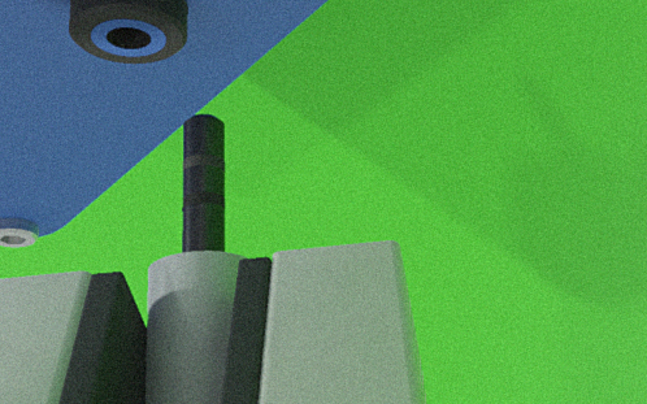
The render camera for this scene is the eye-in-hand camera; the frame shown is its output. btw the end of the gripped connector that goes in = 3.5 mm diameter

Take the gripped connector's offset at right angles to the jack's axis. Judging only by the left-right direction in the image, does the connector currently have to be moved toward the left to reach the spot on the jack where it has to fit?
Yes
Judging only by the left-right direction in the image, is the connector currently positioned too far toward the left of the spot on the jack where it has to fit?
No
